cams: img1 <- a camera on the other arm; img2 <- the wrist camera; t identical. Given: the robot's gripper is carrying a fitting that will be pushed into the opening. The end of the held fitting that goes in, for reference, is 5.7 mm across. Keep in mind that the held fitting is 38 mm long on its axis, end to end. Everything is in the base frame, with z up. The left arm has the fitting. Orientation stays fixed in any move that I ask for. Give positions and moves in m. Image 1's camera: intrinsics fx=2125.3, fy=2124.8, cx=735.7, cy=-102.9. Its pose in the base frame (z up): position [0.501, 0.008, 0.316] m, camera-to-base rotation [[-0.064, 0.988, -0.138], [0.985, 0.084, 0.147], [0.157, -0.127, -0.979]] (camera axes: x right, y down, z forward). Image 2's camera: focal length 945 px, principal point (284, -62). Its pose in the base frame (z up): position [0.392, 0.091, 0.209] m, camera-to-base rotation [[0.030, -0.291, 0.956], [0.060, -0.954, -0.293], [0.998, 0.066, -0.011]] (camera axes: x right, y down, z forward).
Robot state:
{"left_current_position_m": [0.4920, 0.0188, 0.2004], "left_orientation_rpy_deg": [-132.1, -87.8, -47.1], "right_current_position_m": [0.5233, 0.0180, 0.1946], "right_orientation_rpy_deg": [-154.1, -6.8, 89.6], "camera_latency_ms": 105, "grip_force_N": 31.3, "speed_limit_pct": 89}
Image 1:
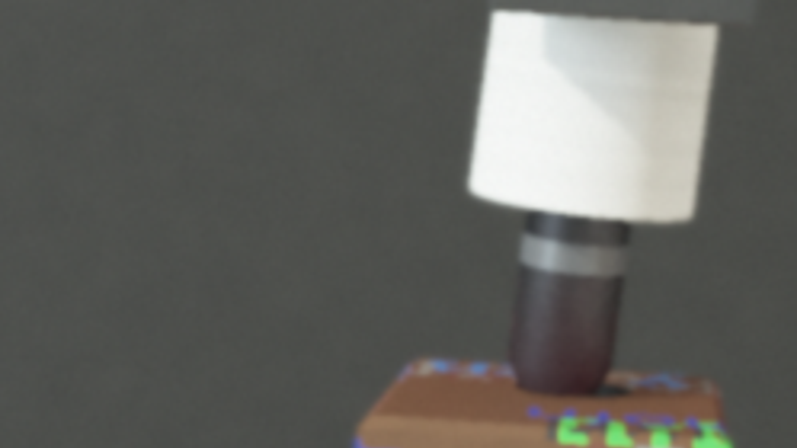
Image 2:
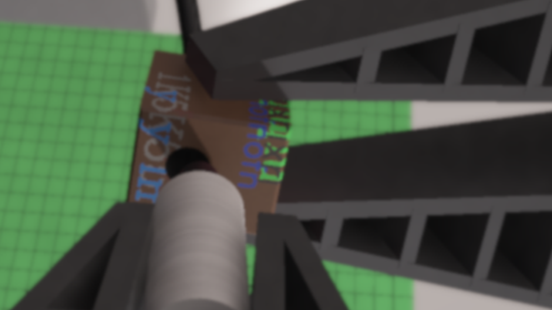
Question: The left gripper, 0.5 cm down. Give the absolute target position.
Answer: [0.4920, 0.0188, 0.1954]

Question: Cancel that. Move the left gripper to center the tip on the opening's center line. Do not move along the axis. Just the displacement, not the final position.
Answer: [-0.0001, 0.0011, -0.0017]
